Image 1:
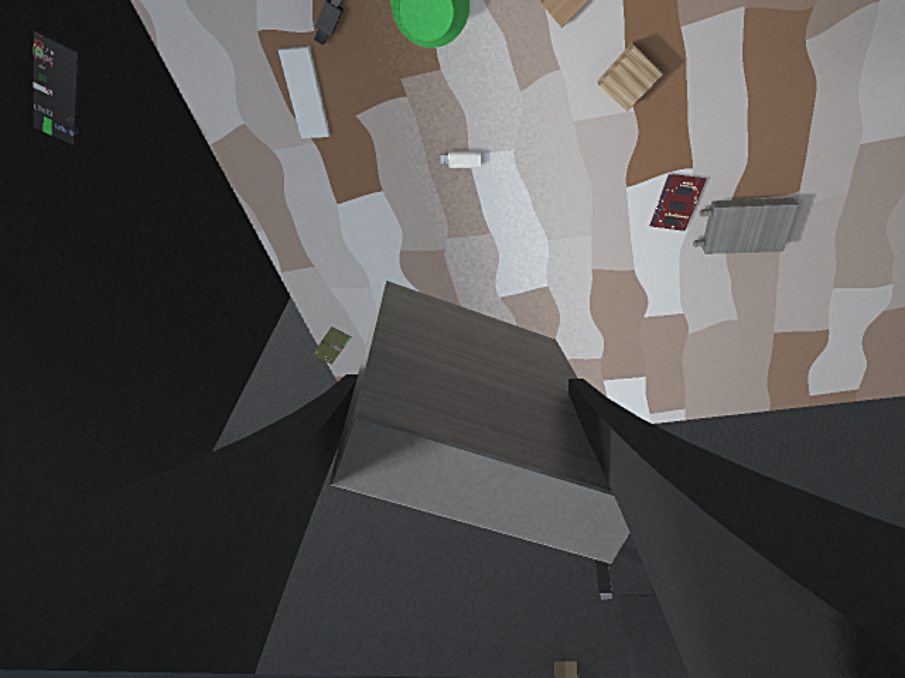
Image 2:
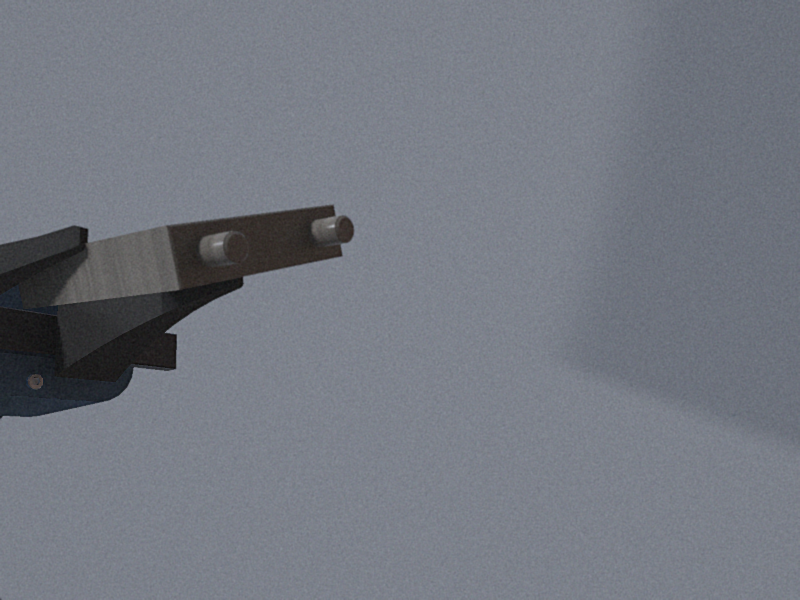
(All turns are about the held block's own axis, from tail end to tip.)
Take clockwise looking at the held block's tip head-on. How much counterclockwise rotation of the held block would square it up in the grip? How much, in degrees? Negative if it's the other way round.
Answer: -20

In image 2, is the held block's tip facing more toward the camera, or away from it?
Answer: Toward

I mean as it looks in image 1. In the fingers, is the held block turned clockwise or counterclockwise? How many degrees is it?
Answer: Clockwise, 20°

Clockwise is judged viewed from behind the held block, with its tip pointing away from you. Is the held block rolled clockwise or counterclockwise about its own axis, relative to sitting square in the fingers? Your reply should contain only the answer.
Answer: Clockwise
